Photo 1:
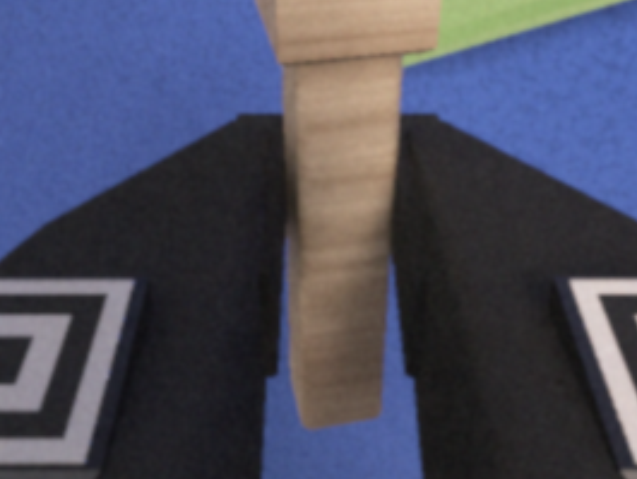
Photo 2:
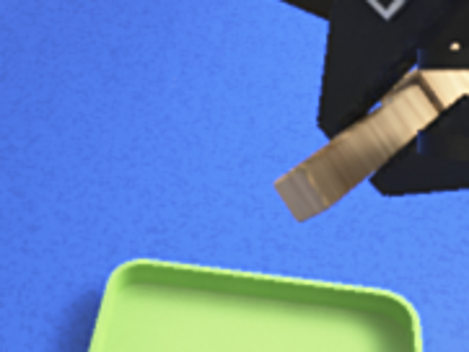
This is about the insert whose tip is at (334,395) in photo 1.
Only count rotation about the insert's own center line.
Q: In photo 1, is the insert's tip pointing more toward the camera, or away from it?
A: away
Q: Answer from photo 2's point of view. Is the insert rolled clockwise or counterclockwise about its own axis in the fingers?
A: clockwise
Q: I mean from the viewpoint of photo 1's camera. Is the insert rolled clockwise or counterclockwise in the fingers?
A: counterclockwise
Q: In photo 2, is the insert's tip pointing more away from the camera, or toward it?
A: toward
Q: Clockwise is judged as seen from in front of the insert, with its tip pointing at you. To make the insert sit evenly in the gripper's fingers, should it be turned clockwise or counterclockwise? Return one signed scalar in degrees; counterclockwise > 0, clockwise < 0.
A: 11.9
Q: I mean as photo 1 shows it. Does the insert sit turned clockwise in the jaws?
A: no
